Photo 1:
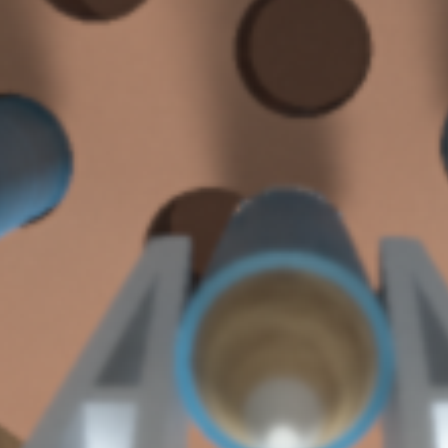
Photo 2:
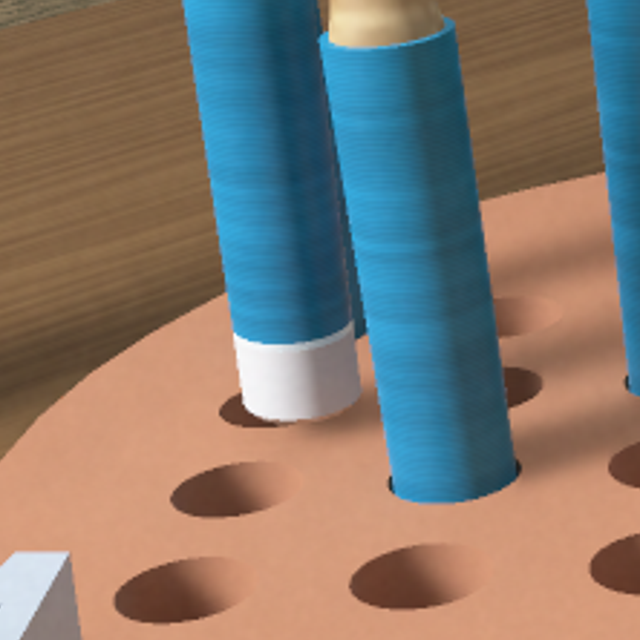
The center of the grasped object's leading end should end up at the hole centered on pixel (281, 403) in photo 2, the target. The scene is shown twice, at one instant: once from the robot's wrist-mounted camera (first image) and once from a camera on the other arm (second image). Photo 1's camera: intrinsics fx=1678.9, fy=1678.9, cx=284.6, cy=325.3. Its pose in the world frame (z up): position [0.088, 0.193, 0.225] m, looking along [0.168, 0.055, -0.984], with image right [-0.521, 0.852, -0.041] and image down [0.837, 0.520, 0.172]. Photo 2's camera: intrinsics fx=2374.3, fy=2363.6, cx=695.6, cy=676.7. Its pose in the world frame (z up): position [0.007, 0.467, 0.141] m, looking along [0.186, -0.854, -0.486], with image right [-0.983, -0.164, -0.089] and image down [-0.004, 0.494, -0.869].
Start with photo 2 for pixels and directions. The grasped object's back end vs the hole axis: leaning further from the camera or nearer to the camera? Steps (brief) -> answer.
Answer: If it were straight, the grasped object would be seen about 69° from end-on
It's seen about 67° from end-on
Its back end leans 69 - 67 = 2° nearer to the camera, so its leading end points further from the camera
Answer: nearer
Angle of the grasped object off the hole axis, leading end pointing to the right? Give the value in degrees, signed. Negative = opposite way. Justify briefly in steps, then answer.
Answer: Leading end at [303, 403]
50 mm back along its center line: [249, 11]
If it were straight, that would be at [231, 10]
The difference has a component of 17.4 px to the right
At about 8.63 px/mm, that's 17.4 / 8.63 = 2.0 mm
Its back end leans asin(2.0 / 50) = 2° that way, so its leading end points to the left
Answer: -2
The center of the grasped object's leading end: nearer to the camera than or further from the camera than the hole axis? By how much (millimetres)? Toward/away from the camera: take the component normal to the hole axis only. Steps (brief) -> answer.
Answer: Leading end at [303, 403], hole at [281, 403]
Gap along the axis ≈ 3.1 mm
Pushed straight in, it lands at [307, 425]
Its miss has a component of 25.7 px nearer to the camera
Scale that way ≈ 2.85 px/mm
Offset = 25.7 / 2.85 = 9.0 mm
Answer: nearer, 9.0 mm
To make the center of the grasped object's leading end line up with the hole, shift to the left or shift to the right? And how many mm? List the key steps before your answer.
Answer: Leading end at [303, 403], hole at [281, 403]
Gap along the axis ≈ 3.1 mm
Pushed straight in, it lands at [307, 425]
Its miss has a component of 22.3 px to the right
Scale that way ≈ 7.79 px/mm
Offset = 22.3 / 7.79 = 2.9 mm
Answer: left, 2.9 mm
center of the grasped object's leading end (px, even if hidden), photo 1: [286, 247]
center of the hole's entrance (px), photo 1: [209, 254]
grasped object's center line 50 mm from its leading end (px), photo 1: [285, 299]
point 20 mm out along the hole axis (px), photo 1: [194, 278]
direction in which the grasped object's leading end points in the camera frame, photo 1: [0.00, -0.14, 0.99]
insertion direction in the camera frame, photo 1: [0.04, -0.17, 0.98]
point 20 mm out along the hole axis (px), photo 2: [253, 258]
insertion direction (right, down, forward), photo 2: [0.09, 0.87, 0.49]
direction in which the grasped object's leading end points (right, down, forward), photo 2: [0.04, 0.86, 0.51]
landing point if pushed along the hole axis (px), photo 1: [287, 244]
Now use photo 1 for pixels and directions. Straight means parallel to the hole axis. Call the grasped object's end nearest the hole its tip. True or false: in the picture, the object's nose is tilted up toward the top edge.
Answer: False
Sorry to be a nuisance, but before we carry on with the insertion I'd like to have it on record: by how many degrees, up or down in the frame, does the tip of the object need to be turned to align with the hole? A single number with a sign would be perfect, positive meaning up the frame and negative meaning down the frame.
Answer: +2°
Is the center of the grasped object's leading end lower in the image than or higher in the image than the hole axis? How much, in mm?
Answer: higher, 1.3 mm
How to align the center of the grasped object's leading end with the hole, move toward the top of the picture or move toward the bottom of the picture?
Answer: down
